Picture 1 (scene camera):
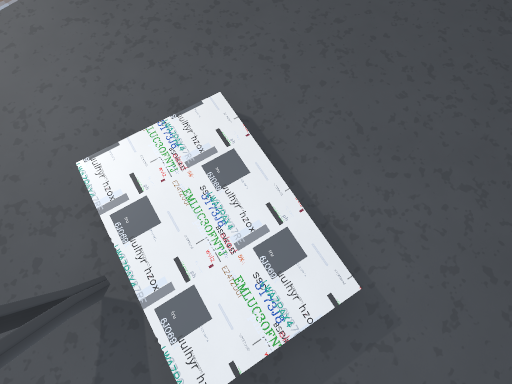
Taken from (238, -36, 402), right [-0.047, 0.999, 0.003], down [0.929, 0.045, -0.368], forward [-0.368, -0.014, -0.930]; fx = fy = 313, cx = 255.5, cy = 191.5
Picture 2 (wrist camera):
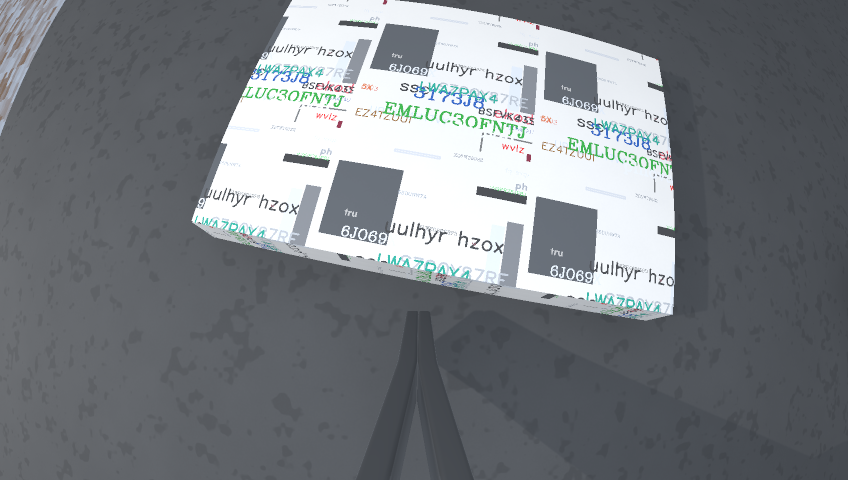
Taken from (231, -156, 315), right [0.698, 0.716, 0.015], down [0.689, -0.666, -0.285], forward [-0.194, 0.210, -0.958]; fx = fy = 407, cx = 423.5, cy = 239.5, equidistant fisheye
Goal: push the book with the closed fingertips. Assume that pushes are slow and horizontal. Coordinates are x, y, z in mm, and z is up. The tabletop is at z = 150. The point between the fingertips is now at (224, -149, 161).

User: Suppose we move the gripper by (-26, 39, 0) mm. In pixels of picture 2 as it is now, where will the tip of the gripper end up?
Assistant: (442, 217)

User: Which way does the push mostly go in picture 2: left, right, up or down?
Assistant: up

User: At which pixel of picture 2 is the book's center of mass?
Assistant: (457, 128)

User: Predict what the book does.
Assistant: It slides along with almost no turn.

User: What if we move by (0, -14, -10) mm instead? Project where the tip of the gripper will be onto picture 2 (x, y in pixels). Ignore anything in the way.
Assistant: (393, 358)

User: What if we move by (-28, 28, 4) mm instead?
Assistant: (418, 229)
